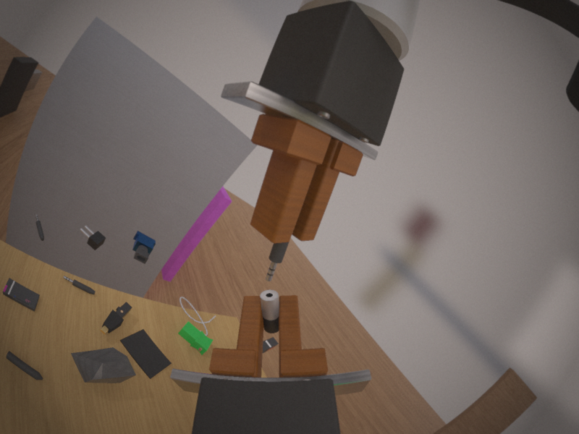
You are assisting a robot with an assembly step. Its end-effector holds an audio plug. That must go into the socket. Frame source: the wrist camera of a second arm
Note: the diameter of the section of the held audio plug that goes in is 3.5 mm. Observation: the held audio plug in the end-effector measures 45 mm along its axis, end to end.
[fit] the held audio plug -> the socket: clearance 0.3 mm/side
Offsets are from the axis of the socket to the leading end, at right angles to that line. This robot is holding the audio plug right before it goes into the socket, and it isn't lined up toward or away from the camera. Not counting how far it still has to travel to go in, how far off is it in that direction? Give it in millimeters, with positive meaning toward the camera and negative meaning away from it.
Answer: -4 mm

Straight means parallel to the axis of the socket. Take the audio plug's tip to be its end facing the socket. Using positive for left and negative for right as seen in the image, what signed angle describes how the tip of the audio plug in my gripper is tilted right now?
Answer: 20°
